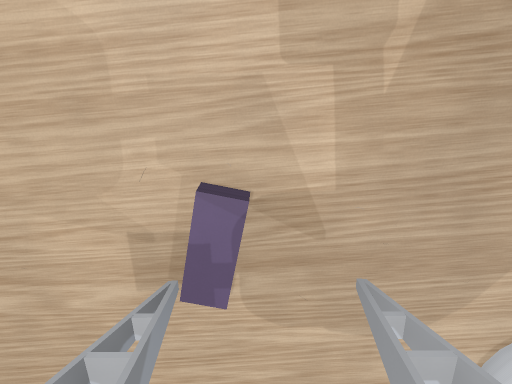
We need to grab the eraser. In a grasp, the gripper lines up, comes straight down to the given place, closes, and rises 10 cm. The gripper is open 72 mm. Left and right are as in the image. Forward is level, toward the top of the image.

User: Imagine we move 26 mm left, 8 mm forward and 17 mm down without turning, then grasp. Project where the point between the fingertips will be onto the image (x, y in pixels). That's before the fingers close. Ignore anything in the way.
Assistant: (207, 246)

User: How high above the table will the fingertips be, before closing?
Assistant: 6 mm

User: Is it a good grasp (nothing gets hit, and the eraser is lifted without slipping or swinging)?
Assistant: Yes.

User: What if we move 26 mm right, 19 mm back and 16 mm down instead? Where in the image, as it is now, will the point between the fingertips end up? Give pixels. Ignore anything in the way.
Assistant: (321, 297)

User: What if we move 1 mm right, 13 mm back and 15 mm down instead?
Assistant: (267, 288)
